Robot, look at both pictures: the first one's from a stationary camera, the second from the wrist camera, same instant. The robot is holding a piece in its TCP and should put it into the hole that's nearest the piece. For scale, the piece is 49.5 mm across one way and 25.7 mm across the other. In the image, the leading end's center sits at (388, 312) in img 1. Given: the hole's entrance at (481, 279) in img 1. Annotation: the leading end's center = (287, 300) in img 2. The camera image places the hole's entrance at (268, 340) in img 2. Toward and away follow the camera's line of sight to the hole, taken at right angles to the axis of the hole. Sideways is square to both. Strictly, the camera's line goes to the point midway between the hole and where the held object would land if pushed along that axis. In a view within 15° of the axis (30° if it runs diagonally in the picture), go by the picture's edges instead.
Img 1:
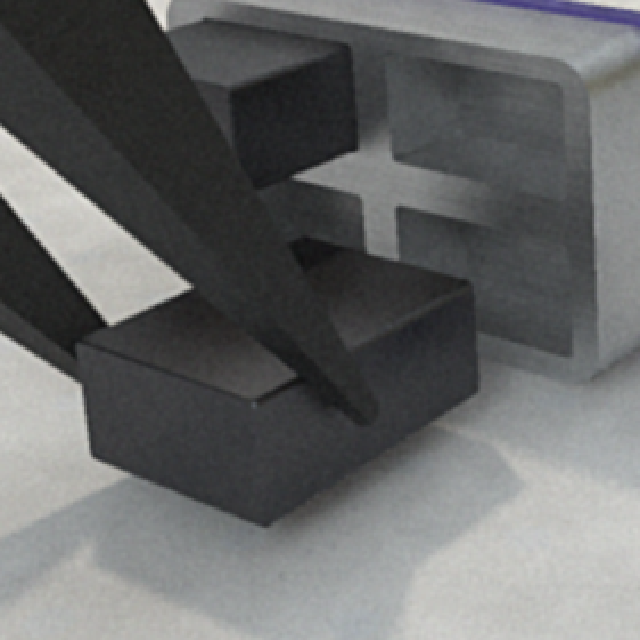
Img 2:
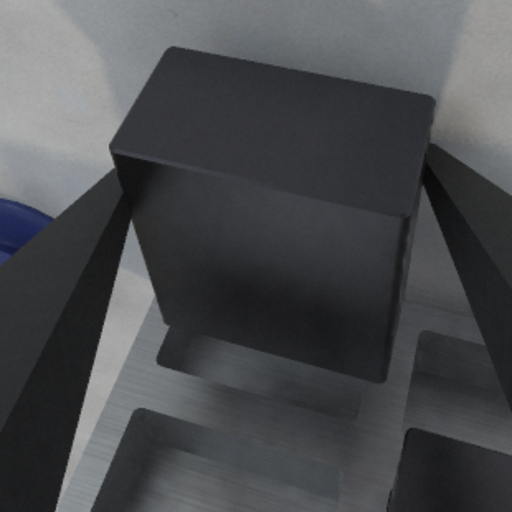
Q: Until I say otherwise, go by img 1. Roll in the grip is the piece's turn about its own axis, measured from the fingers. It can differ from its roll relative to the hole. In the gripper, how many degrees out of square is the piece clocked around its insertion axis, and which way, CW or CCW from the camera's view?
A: 20° CW
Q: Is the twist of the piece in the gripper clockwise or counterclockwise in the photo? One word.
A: clockwise
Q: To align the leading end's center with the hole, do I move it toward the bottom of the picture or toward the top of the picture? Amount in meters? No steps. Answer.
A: 0.0033 m down
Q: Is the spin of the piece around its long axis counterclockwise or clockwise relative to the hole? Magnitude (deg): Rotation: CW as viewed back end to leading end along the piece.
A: 0°
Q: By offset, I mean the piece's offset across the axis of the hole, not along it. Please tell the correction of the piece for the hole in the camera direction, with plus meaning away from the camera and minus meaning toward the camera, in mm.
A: -4.4 mm
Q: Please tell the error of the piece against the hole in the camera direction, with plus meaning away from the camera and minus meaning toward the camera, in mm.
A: +4.4 mm
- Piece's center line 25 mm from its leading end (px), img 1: (304, 357)
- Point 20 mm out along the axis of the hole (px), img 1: (421, 312)
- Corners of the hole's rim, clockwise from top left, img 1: (394, 203), (569, 247), (573, 360), (401, 309)
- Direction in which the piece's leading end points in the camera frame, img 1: [0.55, -0.23, 0.80]
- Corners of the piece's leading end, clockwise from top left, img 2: (205, 228), (405, 278), (383, 383), (163, 322)
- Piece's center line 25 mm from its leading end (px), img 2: (283, 238)
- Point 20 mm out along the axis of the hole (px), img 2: (264, 301)
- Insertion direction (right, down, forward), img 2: [0.02, 0.70, 0.71]
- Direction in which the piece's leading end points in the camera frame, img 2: [0.02, 0.71, 0.71]
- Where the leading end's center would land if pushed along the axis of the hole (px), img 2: (289, 347)
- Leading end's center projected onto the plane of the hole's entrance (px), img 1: (462, 272)
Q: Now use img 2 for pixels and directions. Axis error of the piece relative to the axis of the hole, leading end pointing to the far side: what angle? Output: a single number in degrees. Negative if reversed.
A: 0
